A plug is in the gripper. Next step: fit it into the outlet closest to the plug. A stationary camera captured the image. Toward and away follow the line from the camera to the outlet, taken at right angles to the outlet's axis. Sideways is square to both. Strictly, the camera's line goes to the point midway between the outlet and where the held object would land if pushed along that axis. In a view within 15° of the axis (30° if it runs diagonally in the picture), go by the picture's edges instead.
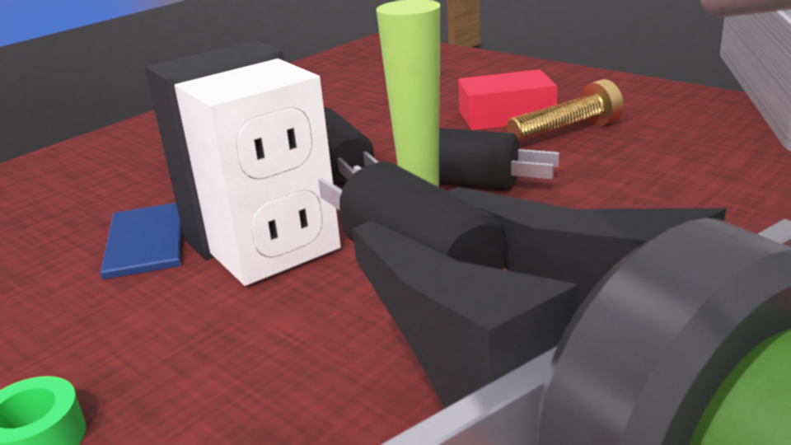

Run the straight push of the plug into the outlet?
Yes. It's lined up and straight, so slide it straight in.
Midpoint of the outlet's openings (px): (275, 143)
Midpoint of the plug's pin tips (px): (338, 181)
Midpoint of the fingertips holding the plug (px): (406, 221)
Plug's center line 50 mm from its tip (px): (437, 241)
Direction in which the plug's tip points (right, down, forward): [-0.57, -0.36, 0.74]
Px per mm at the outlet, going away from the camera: 2.5
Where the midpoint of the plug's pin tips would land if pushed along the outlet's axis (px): (275, 143)
